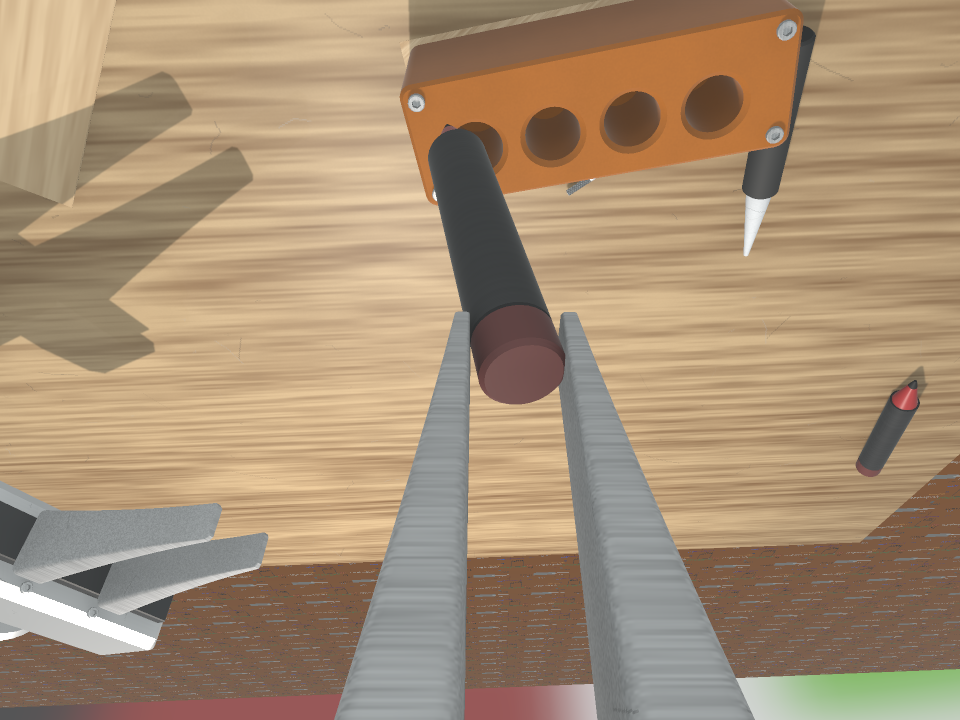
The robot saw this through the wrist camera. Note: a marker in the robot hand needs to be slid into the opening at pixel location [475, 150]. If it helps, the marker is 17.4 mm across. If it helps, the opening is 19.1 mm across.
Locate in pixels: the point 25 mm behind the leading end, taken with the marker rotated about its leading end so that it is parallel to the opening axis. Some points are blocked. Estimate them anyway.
[444, 161]
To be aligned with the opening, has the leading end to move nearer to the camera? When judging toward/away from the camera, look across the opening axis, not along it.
No
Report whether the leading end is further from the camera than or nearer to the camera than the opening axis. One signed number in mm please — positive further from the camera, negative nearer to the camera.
-12
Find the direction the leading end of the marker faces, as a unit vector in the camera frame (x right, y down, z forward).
[-0.16, -0.66, 0.73]
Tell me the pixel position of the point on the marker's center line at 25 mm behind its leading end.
[457, 160]
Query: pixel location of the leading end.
[447, 126]
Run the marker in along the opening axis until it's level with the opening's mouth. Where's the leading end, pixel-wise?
[448, 114]
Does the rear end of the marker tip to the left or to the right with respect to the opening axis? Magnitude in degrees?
Right, 9.2°
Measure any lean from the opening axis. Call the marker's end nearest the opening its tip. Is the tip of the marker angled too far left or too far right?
Too far left
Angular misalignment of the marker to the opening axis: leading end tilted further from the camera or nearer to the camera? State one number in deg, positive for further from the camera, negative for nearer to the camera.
0.9
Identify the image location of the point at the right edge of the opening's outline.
[503, 152]
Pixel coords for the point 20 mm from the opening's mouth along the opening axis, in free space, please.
[475, 177]
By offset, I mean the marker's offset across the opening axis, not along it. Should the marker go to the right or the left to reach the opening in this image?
The right
